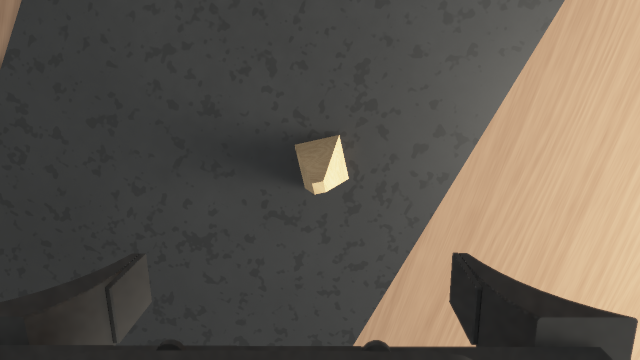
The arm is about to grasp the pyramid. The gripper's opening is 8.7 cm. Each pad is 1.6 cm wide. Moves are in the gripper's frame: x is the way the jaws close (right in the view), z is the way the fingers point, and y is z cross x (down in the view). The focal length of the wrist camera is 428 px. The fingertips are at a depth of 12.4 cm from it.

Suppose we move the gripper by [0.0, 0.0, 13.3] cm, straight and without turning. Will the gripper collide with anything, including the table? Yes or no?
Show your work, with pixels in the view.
Path of the gripper's tip: [298, 277] to [315, 172]
Height above the table: 16.8 cm to 3.5 cm
Nothing is in the way.
Answer: No

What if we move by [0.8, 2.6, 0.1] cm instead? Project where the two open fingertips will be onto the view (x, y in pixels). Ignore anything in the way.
[186, 352] and [473, 354]

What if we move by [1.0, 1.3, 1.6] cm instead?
[202, 290] and [465, 290]

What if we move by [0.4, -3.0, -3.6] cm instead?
[78, 220] and [536, 218]

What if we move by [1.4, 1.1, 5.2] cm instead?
[236, 243] and [448, 243]

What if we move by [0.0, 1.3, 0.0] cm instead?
[154, 318] and [447, 318]

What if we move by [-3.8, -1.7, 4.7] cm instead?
[98, 182] and [321, 180]

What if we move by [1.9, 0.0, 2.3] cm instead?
[232, 247] and [489, 247]
